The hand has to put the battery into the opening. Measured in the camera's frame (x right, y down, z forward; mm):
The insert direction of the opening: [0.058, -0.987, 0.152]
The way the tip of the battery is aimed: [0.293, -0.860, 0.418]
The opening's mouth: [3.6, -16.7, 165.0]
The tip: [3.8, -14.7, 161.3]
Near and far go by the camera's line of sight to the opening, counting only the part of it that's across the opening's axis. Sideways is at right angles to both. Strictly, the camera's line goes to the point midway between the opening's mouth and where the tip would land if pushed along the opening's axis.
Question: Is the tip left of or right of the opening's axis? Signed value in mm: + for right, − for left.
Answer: 0
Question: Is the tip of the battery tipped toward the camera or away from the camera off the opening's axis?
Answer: Away
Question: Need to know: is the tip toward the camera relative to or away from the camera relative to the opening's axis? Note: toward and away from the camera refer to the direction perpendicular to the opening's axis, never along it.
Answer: Toward
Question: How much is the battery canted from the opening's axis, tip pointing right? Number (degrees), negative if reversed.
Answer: 13.7
